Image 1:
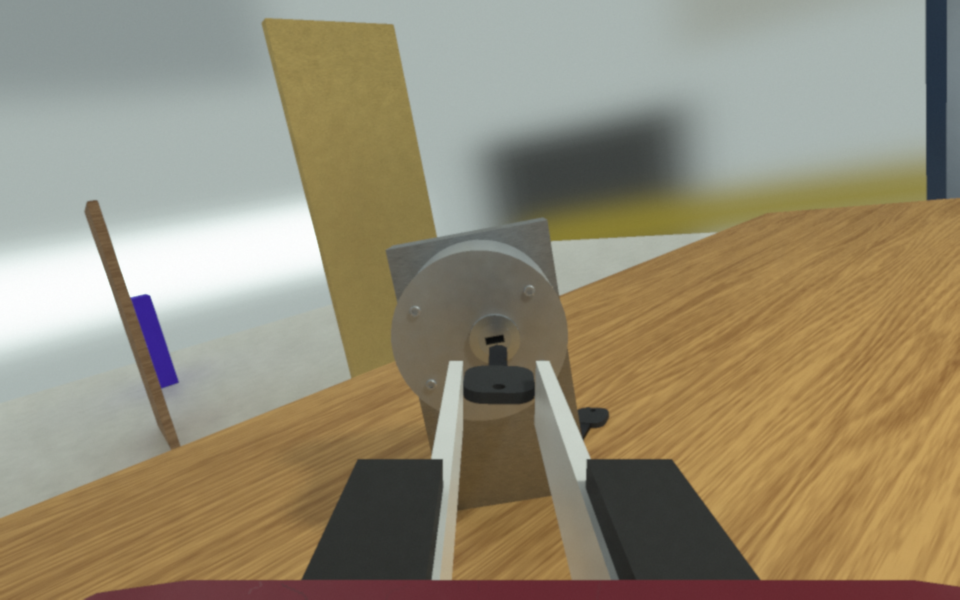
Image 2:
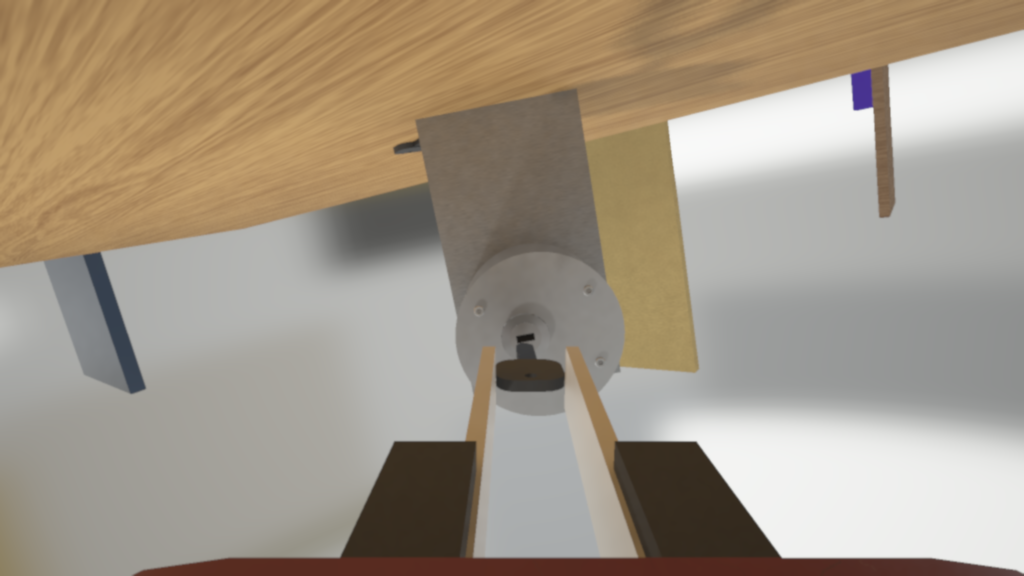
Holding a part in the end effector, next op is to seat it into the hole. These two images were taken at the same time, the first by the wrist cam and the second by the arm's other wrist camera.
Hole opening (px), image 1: [494, 339]
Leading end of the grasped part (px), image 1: [498, 348]
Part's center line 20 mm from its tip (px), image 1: [498, 367]
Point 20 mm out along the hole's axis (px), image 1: [495, 356]
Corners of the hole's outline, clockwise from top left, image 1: [484, 337], [503, 334], [504, 342], [486, 345]
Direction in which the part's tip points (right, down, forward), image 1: [0.03, -0.23, 0.97]
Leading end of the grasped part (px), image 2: [523, 346]
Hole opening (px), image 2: [525, 338]
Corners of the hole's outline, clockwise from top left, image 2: [515, 336], [534, 332], [535, 340], [517, 343]
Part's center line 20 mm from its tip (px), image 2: [526, 361]
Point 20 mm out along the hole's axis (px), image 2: [527, 352]
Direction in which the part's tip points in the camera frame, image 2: [-0.03, -0.15, 0.99]
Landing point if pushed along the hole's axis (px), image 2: [522, 338]
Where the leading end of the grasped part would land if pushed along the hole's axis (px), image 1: [498, 339]
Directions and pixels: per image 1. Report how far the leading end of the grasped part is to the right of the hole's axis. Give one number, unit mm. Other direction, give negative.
1
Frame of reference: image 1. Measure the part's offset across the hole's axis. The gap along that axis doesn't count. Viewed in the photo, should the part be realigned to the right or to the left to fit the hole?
Left
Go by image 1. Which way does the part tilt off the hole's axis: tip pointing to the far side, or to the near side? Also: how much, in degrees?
1° to the near side
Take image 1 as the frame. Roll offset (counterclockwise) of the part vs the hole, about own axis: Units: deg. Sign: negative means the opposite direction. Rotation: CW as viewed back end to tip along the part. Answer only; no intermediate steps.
-11
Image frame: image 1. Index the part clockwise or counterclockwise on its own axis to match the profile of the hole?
Counterclockwise
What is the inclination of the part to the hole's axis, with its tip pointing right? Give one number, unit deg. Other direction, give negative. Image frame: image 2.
-1
